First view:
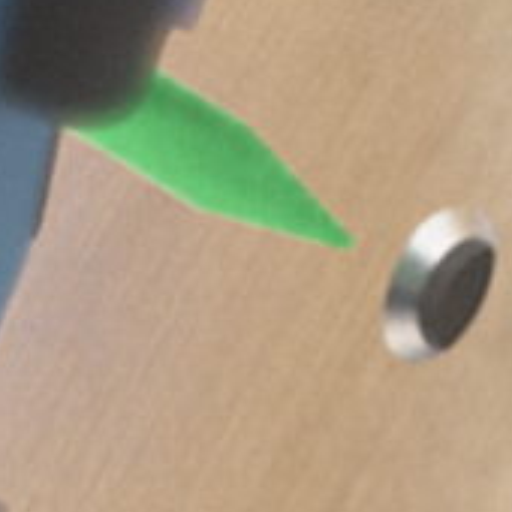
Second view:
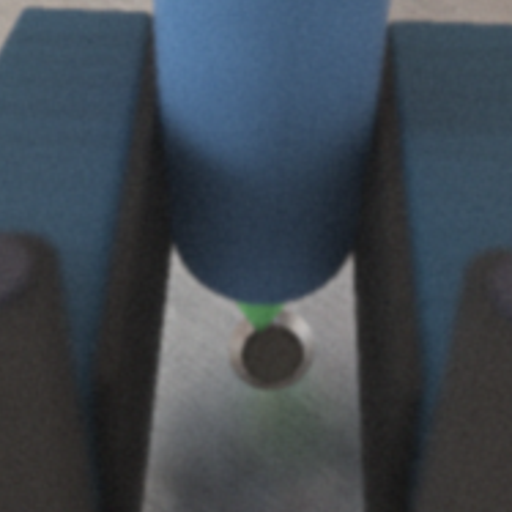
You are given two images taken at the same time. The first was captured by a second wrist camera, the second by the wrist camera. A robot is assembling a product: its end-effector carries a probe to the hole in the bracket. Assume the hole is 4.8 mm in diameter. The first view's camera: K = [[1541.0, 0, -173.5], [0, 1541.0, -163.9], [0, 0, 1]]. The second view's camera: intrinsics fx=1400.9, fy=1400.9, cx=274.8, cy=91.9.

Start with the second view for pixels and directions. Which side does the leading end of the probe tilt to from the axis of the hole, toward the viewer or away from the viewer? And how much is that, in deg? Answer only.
toward, 1°
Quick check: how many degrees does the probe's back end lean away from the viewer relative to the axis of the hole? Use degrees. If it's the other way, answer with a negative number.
1
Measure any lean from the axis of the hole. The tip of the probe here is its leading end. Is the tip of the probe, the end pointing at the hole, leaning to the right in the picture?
No
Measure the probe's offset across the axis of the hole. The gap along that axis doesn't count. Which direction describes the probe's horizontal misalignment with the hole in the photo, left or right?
Left
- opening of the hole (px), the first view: (437, 282)
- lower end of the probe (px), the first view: (348, 244)
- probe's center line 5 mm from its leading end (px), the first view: (240, 177)
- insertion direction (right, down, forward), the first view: [0.88, 0.48, 0.08]
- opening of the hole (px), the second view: (271, 348)
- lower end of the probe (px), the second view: (259, 329)
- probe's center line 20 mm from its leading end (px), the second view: (264, 187)
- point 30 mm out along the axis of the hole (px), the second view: (234, 144)
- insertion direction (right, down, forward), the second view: [0.07, 0.55, 0.83]
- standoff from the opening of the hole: 4 mm
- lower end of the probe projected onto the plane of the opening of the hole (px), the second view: (264, 352)
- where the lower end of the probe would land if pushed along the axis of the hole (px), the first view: (441, 293)
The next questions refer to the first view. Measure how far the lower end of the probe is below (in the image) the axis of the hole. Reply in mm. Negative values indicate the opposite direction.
0
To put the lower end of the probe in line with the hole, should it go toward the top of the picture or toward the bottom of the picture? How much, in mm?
0 mm
